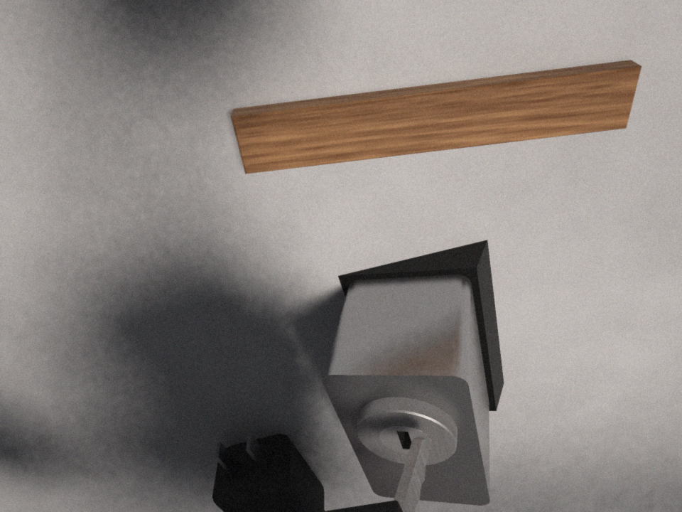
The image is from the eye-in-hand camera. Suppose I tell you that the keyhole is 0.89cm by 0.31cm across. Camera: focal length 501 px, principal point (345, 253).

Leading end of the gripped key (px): (424, 440)
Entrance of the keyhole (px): (405, 440)
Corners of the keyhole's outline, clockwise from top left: (396, 430), (408, 431), (414, 449), (402, 448)
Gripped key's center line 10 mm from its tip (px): (414, 476)
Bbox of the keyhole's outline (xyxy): [396, 430, 414, 449]
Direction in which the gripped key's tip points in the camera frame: [0.36, -0.54, 0.76]
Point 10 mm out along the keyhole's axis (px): (400, 476)
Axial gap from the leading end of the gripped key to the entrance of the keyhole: 5.2 mm
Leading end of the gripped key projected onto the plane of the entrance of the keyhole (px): (426, 421)
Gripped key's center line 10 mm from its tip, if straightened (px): (420, 480)
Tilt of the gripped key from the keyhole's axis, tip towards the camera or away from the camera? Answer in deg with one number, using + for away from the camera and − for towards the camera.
+6
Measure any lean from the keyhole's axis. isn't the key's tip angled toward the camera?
no
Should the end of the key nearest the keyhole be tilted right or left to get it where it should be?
left
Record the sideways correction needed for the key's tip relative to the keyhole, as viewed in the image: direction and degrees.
Left, 9°
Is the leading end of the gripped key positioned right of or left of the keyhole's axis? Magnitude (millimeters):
4.8 mm right
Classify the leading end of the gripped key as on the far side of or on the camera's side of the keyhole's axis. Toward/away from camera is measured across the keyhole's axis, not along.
Camera's side
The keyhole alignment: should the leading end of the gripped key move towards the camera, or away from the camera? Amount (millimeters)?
10.9 mm away
